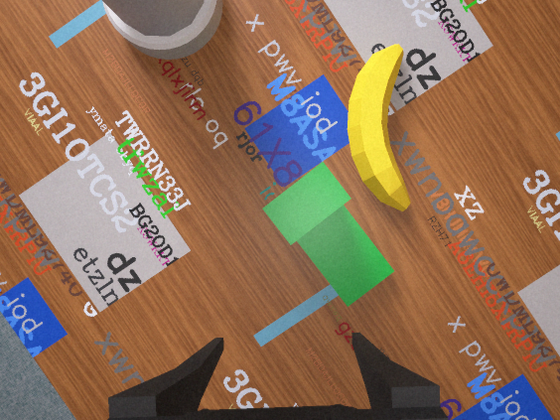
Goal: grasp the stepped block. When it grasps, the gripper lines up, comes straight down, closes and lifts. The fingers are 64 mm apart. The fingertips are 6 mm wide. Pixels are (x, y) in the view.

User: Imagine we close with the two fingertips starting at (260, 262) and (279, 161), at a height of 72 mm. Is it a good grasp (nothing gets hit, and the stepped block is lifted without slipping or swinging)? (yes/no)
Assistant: no
